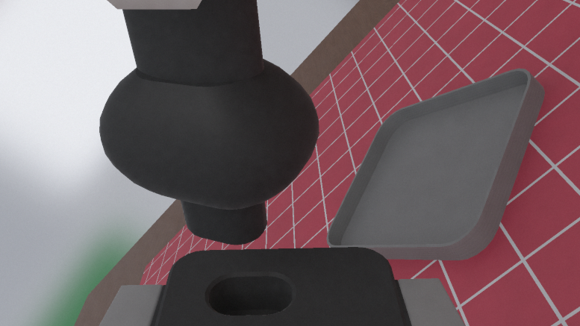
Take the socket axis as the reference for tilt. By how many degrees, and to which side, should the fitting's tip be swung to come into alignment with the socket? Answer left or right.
4 degrees, left

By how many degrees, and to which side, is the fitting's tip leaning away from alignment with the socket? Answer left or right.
4 degrees, right

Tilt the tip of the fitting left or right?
Left

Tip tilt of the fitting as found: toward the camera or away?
As found, the tip is tilted 2° away from the camera.

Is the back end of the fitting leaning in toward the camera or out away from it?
toward

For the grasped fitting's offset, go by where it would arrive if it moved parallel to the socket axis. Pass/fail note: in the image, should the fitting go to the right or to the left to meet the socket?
To the right

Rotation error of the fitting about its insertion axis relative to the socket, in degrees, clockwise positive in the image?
+24

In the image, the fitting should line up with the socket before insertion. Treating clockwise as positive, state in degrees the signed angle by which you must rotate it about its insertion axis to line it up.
-24°

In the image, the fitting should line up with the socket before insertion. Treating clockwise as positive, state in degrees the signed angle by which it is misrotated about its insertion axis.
+24°

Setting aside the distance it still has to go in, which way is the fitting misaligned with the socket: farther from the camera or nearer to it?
Farther

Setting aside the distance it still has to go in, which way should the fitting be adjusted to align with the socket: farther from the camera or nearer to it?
Nearer

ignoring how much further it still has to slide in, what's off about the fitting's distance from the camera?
it's too far
